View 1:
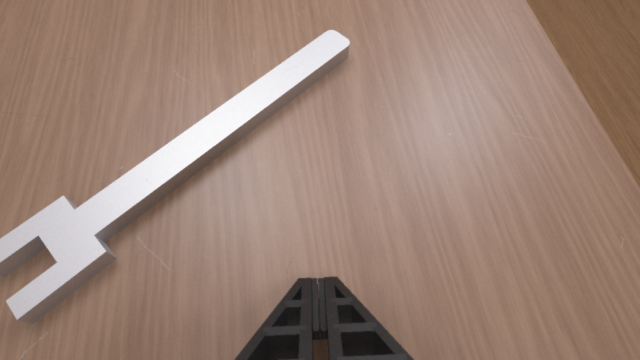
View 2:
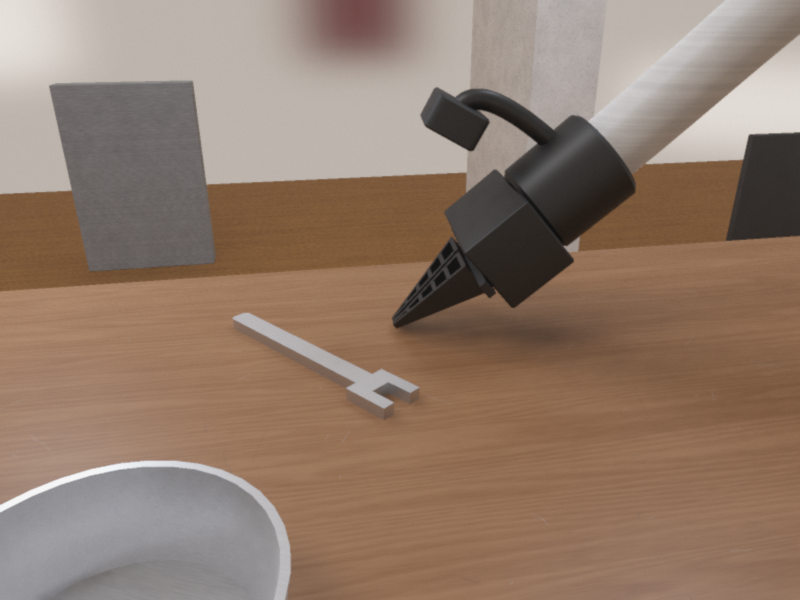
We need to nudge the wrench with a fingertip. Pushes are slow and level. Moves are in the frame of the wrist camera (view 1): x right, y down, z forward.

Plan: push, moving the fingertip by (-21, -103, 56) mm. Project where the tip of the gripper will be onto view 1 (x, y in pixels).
(276, 45)

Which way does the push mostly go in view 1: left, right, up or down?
up

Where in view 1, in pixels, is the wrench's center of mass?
(187, 155)

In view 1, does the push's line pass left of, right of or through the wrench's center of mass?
Right of it

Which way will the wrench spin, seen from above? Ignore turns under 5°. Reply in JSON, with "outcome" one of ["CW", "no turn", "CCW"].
{"outcome": "CCW"}
